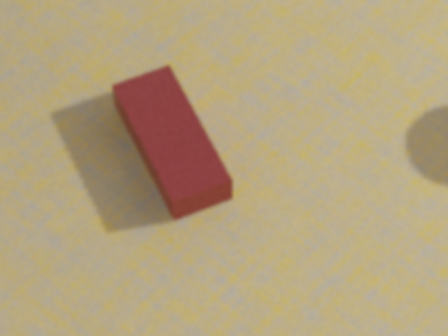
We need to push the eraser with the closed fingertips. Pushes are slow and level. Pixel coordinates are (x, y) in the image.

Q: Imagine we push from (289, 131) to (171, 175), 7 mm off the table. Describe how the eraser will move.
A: It slides, and turns clockwise by about 35° (seen from above).
